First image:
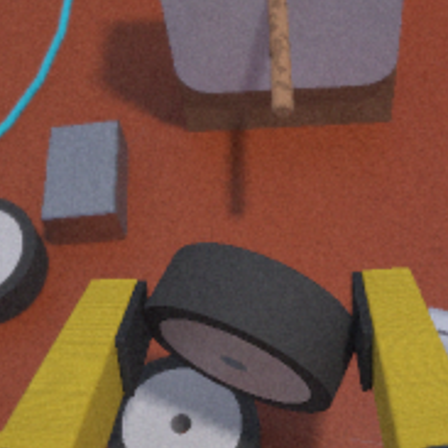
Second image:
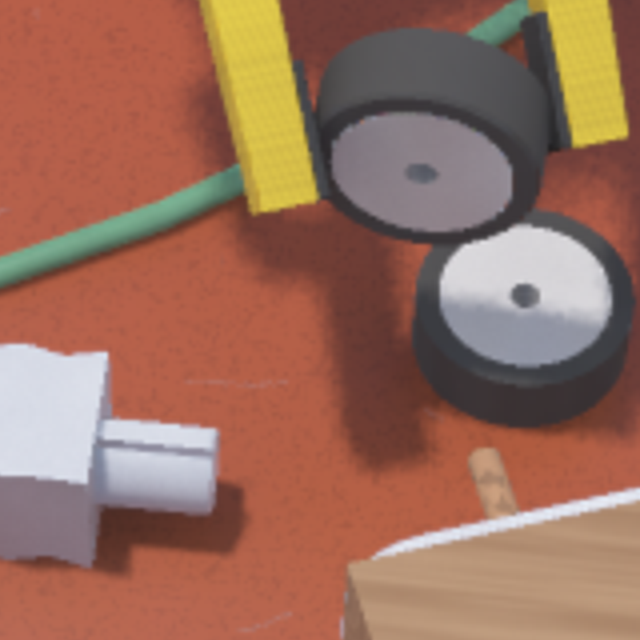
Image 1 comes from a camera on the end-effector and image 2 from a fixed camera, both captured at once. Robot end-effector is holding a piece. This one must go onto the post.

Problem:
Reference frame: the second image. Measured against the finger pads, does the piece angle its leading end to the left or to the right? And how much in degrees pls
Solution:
25 degrees left
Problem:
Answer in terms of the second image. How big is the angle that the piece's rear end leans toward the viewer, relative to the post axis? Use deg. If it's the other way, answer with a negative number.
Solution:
-7
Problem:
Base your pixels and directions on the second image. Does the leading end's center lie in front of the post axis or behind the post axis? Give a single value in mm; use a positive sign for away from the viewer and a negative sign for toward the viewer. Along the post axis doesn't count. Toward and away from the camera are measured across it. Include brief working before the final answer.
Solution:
The second image: leading end at x=421, y=173, post at x=482, y=454
The first image: leading end at x=265, y=300, post at x=282, y=112
Let g be the gap along the axis, d the offset away from the second image's camera, and s the offset to the right in the second image
s ≈ 5.9 mm
In the second image it looks 46.6 mm out along the axis: 0.86 g - 0.51 d = 46.6
In the first image it looks 35.7 mm out along the axis: 0.76 g + 0.63 d - 0.15 s = 35.7
Solving: g = 51.7 mm, d = -4.3 mm
Answer: -4.3
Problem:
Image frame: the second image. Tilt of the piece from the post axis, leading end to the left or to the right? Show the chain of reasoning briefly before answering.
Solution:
Leading end at x=421, y=173
10 mm back along its center line: x=431, y=126
If it were straight, that would be at x=404, y=127
The difference has a component of 25.1 px to the right
At about 6.1 px/mm, that's 25.1 / 6.1 = 4.1 mm
Its rear end leans asin(4.1 / 10) = 24° that way, so its leading end points to the left
Answer: left
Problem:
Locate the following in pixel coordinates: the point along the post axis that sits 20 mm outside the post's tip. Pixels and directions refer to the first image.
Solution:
x=285, y=181
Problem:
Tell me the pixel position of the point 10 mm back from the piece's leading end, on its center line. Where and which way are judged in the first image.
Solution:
x=243, y=344
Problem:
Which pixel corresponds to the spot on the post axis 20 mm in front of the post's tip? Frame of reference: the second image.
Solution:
x=446, y=353
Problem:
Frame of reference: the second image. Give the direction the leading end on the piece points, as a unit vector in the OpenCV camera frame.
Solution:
[-0.21, 0.83, -0.53]
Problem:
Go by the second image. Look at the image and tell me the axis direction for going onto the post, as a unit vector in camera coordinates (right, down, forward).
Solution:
[0.23, 0.82, -0.52]
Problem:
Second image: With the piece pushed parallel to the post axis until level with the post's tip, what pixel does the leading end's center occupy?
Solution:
x=512, y=427
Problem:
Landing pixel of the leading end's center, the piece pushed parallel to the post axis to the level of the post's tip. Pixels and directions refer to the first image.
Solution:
x=261, y=96
